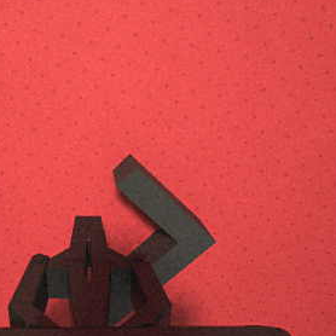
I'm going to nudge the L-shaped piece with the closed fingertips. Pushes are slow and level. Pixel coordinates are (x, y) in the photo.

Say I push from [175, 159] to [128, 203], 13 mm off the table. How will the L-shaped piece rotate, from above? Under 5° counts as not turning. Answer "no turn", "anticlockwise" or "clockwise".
anticlockwise
